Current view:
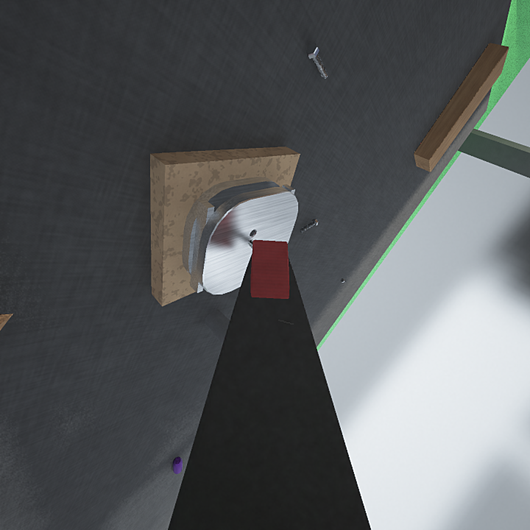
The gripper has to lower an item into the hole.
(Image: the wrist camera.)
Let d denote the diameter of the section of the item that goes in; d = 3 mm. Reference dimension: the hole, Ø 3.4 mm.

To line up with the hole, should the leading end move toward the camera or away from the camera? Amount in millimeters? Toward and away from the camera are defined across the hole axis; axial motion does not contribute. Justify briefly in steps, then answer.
Leading end at [250, 242], hole at [253, 233]
Gap along the axis ≈ 0.4 mm
Pushed straight in, it lands at [249, 241]
Its miss has a component of 2.5 px away from the camera
Scale that way ≈ 1.22 px/mm
Offset = 2.5 / 1.22 = 2.0 mm
=> toward, 2.0 mm
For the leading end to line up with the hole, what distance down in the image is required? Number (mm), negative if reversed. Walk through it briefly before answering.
Leading end at [250, 242], hole at [253, 233]
Gap along the axis ≈ 0.4 mm
Pushed straight in, it lands at [249, 241]
Its miss has a component of 8.5 px down in the image
Scale that way ≈ 2.25 px/mm
Offset = 8.5 / 2.25 = 3.8 mm
=> -3.8
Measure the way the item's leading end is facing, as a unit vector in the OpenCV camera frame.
[-0.57, -0.61, 0.56]
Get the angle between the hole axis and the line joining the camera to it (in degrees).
57°
